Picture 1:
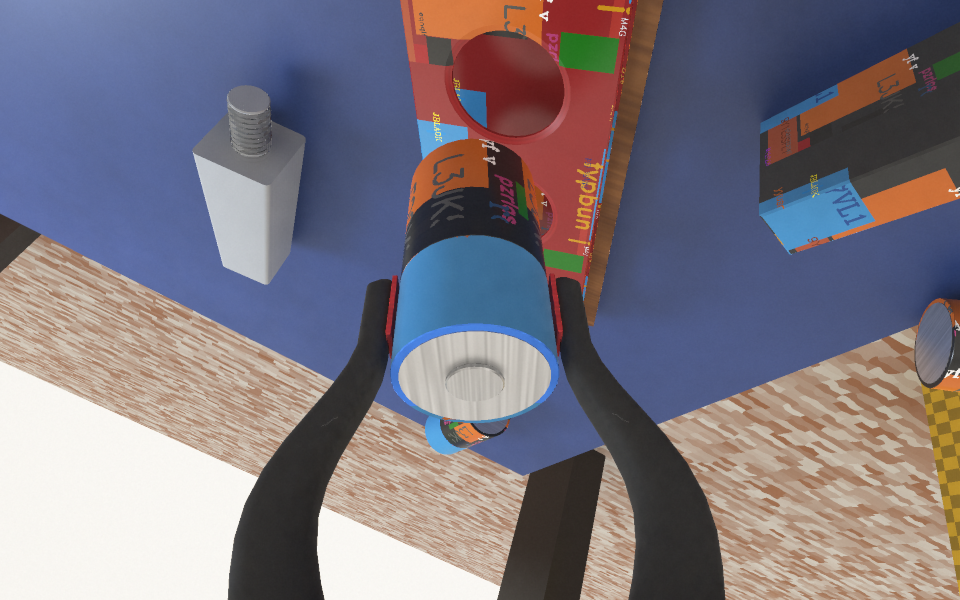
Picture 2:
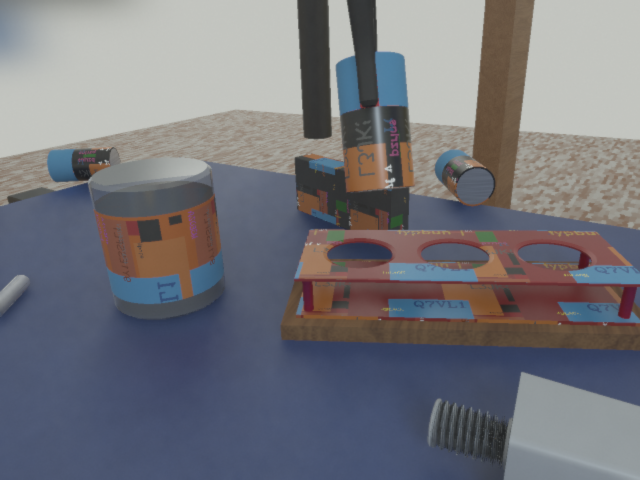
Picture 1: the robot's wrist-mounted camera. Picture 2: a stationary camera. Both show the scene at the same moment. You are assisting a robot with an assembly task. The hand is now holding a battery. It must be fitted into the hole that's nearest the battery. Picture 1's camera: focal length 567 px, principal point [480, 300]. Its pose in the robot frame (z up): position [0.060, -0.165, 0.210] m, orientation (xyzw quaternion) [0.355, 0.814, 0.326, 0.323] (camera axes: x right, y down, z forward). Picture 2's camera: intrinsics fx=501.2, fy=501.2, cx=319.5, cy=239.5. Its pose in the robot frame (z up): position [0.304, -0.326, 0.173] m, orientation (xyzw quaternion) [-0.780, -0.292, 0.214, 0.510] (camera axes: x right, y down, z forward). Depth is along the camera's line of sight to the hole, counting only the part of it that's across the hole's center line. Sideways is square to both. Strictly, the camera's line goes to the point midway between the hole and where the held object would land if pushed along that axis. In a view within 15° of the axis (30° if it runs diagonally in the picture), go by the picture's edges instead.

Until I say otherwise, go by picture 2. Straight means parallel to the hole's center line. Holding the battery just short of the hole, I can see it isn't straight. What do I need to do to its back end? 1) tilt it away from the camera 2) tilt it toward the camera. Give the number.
2
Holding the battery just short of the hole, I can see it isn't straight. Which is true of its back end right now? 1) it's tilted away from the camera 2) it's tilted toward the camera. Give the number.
1
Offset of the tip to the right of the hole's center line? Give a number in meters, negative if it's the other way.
+0.0103
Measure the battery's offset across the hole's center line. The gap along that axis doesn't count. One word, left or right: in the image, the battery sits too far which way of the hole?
right
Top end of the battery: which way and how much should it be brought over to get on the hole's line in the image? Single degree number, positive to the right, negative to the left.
5°
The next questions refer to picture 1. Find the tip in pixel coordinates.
[472, 192]
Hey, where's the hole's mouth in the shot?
[506, 90]
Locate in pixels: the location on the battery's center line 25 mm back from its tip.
[473, 255]
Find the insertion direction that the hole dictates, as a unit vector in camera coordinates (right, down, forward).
[0.29, -0.76, 0.58]
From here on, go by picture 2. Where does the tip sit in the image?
[380, 189]
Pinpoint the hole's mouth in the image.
[359, 252]
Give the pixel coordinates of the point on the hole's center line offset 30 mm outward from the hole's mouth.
[359, 196]
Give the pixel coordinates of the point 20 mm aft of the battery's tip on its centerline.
[376, 148]
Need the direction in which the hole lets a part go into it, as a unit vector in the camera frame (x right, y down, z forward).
[0.04, 0.92, 0.39]
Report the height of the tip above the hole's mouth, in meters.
0.0333 m
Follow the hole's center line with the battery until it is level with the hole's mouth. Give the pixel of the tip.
[379, 252]
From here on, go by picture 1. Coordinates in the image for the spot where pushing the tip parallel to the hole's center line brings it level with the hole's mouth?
[505, 120]
